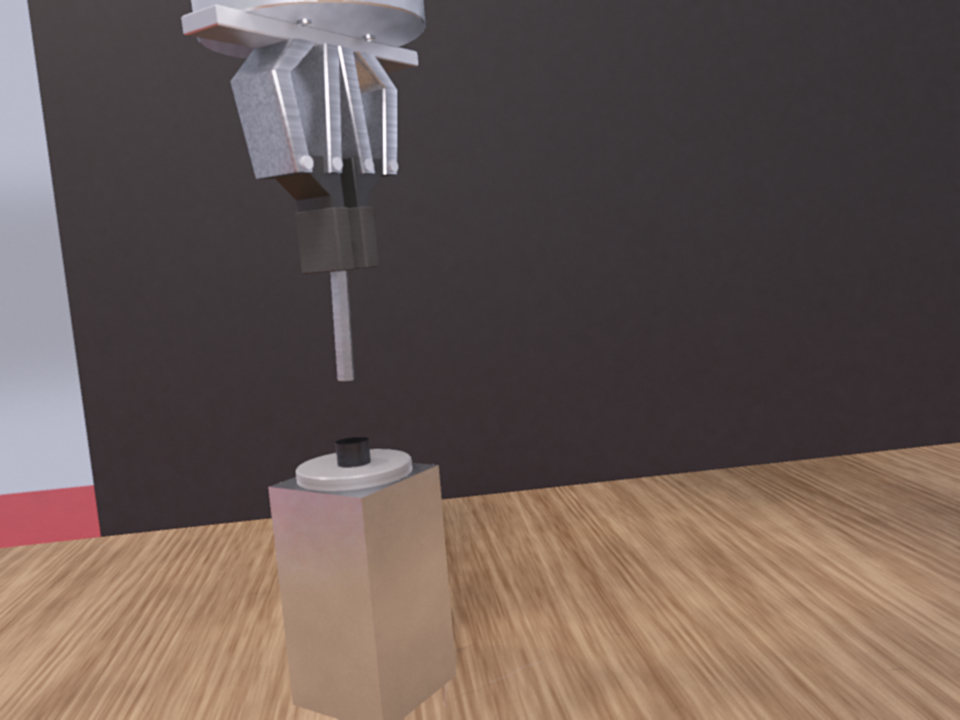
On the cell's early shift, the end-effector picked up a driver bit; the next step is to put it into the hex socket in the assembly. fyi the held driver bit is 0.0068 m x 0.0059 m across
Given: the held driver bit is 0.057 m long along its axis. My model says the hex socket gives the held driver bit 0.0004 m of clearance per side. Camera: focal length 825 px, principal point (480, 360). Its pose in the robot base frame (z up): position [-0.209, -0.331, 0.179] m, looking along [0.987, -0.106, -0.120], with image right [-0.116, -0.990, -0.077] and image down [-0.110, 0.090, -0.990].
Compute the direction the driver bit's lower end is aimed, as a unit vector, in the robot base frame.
[-0.02, 0.03, -1.00]
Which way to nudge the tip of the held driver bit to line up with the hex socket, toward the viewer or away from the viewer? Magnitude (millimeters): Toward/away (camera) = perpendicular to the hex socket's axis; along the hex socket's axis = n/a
2.5 mm toward
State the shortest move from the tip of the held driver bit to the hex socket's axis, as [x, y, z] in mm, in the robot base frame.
[-2.5, -0.1, 0.0]
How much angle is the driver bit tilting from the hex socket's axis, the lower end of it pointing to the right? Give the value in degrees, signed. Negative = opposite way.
-2
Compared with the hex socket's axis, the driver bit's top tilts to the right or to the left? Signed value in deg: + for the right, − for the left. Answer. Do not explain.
2
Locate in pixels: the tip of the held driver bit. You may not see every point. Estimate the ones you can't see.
(346, 380)
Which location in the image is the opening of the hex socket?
(352, 440)
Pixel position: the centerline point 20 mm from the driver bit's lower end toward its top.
(342, 328)
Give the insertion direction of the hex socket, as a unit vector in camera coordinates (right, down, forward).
[0.08, 0.99, 0.12]
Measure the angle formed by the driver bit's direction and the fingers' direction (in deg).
4
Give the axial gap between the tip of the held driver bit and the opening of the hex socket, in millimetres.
23.3
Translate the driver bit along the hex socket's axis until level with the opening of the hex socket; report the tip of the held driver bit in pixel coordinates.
(352, 439)
